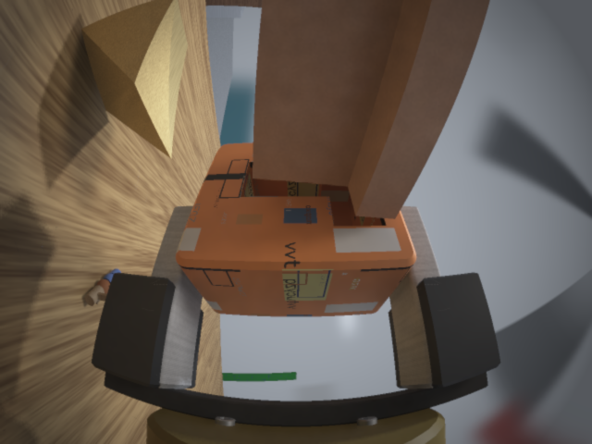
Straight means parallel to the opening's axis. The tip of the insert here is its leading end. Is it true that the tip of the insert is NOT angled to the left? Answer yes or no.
no

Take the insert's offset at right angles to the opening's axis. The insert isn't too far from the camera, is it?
No, it isn't.

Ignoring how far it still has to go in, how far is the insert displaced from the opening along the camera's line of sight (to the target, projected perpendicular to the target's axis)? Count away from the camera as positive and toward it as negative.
-2.6 mm

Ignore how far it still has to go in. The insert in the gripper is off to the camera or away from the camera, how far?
To the camera, 2.6 mm.

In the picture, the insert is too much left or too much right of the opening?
Too much right

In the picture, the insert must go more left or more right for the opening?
More left
